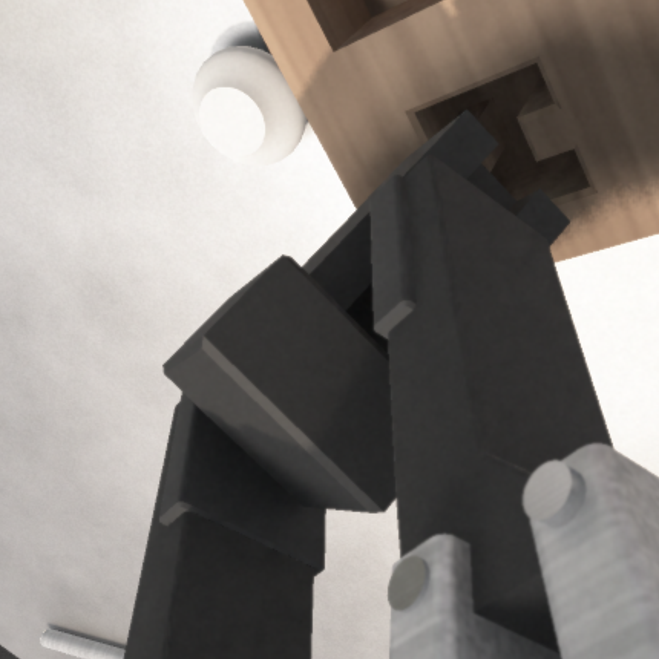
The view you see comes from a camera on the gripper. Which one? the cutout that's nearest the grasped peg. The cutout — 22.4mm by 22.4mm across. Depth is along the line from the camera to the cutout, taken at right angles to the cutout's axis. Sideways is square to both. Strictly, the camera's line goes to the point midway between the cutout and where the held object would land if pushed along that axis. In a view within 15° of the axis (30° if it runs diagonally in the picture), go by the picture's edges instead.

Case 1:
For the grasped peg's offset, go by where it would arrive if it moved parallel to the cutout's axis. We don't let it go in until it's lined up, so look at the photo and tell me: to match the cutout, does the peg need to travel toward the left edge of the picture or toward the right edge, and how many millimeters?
Toward the left edge, 1 mm

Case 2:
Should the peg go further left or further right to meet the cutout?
left

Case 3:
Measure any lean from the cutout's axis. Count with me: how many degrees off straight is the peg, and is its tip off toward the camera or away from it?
28 degrees, toward the camera.

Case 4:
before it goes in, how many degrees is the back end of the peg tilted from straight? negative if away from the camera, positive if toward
-28°

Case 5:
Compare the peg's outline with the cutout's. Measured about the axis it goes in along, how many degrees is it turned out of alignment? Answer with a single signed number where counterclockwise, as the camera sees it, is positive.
+20 degrees

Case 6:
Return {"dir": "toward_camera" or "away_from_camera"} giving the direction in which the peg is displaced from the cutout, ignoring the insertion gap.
{"dir": "toward_camera"}

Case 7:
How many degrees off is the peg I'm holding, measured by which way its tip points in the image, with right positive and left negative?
11°
